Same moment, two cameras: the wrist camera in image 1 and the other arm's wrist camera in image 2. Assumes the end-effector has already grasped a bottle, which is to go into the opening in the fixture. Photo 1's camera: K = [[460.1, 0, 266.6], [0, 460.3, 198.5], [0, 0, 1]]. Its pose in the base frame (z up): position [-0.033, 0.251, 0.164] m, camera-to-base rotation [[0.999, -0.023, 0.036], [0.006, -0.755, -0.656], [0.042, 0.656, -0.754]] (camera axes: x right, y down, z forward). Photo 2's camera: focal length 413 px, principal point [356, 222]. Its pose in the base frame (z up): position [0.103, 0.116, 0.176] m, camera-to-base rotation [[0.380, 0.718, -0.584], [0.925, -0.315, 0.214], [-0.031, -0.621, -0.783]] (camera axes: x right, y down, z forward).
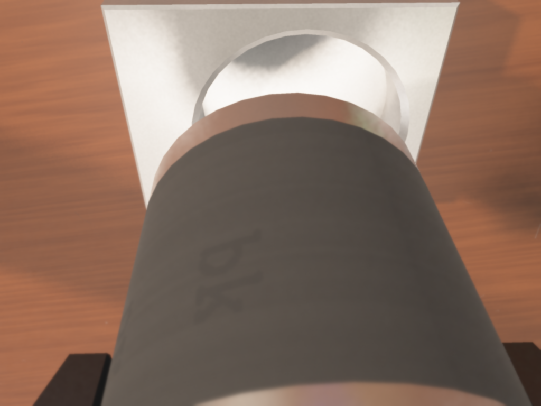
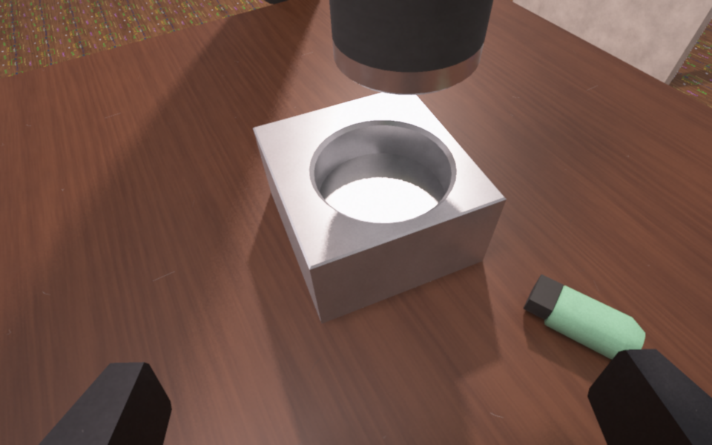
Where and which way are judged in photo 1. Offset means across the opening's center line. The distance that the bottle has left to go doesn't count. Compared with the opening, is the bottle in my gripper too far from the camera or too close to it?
It's too close to the camera.
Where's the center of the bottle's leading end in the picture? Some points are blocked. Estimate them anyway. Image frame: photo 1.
[284, 205]
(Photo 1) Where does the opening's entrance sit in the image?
[300, 137]
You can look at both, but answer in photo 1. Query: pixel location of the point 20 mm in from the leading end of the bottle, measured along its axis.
[292, 280]
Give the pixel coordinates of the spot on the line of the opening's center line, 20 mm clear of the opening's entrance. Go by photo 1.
[307, 178]
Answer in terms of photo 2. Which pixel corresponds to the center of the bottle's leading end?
[405, 55]
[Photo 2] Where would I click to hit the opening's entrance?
[382, 165]
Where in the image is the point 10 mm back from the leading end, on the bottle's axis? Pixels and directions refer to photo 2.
[407, 29]
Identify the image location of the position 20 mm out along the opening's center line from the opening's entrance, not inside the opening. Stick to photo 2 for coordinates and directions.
[383, 129]
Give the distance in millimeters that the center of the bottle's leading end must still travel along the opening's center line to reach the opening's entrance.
44.7 mm
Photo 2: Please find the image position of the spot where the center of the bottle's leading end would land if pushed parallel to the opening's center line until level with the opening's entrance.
[399, 146]
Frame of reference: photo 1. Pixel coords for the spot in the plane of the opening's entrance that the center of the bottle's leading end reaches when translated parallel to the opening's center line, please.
[273, 100]
